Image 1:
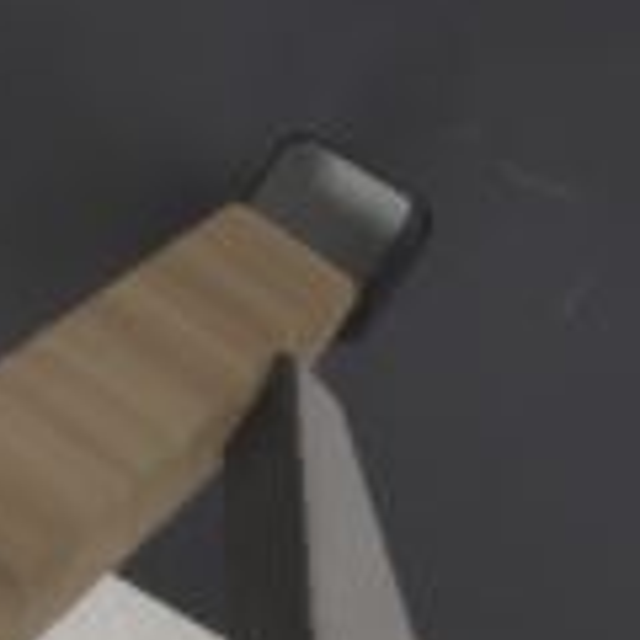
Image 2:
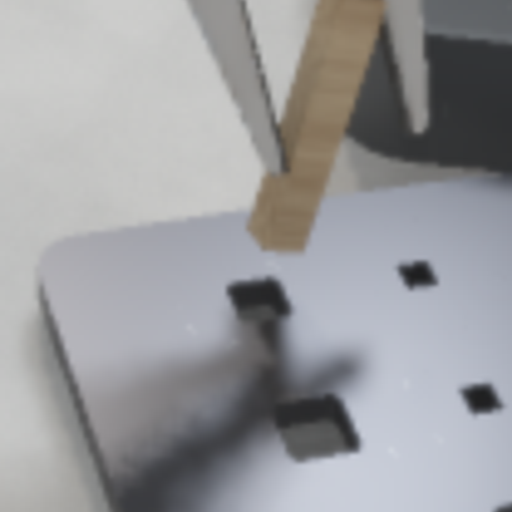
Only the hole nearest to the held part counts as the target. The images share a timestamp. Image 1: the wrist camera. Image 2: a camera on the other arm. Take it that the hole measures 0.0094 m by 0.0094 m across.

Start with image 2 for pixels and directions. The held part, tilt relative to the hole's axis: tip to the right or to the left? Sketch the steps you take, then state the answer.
Tip at [274, 241]
30 mm back along its center line: [324, 87]
If it were straight, that would be at [294, 110]
The difference has a component of 26.9 px to the right
At about 6.04 px/mm, that's 26.9 / 6.04 = 4.5 mm
Its back end leans asin(4.5 / 30) = 9° that way, so its tip points to the left
Final answer: left

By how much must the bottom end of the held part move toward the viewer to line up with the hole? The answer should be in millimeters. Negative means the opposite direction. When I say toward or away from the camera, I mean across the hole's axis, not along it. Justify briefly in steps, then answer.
Tip at [274, 241], hole at [259, 299]
Gap along the axis ≈ 10.2 mm
Pushed straight in, it lands at [268, 282]
Its miss has a component of 18.1 px away from the viewer
Scale that way ≈ 3.97 px/mm
Offset = 18.1 / 3.97 = 4.6 mm
Final answer: 4.6

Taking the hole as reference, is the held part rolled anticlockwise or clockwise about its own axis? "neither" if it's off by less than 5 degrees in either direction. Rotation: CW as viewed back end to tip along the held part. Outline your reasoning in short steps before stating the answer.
Across its tip, its midline runs from [252, 239] to [296, 243]
Matched to the hole, that would run from [252, 239] to [296, 243]
So it's rolled about 0°
Final answer: neither

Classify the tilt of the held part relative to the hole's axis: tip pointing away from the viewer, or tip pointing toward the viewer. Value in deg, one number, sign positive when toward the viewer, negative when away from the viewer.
19
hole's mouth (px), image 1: [322, 242]
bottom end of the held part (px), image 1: [258, 304]
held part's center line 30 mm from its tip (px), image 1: [63, 461]
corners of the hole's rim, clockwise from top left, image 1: [295, 131], [433, 214], [348, 352], [210, 270]
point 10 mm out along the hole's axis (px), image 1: [338, 272]
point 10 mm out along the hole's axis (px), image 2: [265, 259]
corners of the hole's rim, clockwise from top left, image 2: [226, 285], [276, 277], [293, 314], [242, 322]
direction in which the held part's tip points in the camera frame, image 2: [-0.22, 0.80, 0.56]
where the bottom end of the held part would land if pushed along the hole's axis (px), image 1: [246, 271]

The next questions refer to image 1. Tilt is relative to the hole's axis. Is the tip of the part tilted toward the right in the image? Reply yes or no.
yes

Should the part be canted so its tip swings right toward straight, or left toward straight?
Left
